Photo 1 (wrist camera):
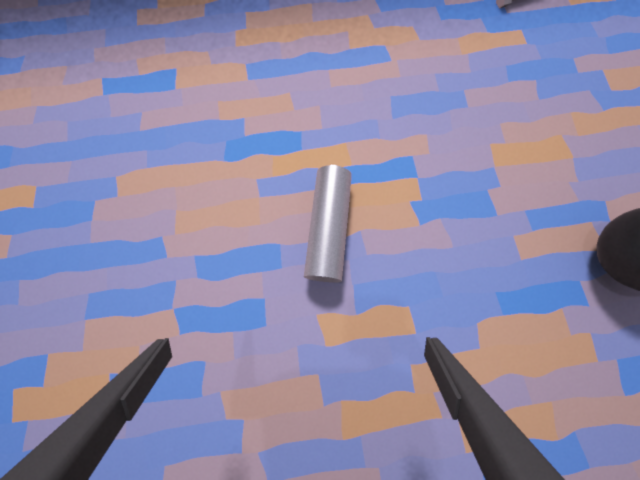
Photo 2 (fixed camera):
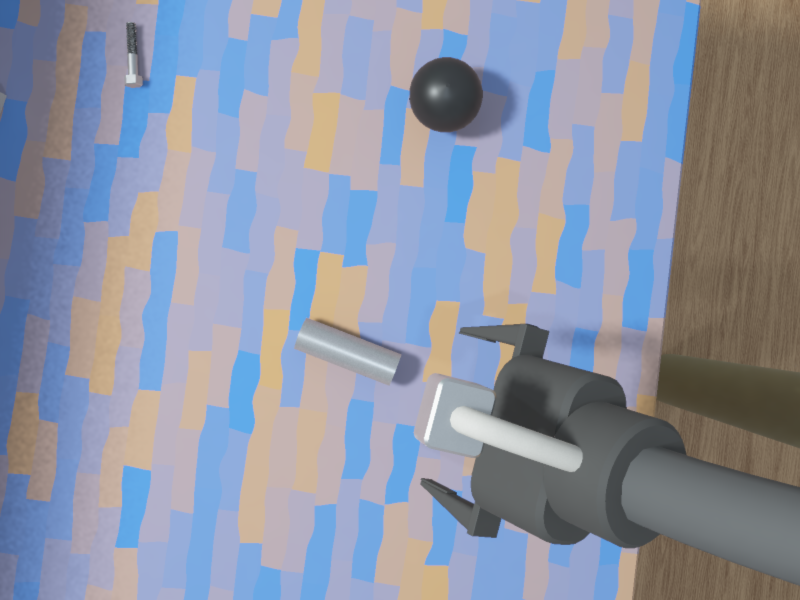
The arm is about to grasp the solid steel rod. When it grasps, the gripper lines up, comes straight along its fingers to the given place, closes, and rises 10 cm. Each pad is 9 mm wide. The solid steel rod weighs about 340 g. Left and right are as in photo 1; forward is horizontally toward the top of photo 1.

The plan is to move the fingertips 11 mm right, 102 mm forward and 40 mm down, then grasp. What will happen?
The fingers miss it, and close on air.

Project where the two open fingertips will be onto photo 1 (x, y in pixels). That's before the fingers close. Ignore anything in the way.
[240, 167] and [407, 166]

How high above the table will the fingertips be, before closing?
54 mm

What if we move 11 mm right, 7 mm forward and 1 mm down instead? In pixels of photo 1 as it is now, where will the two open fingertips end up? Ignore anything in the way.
[200, 330] and [450, 329]

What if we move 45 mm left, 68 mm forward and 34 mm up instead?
[23, 153] and [310, 151]
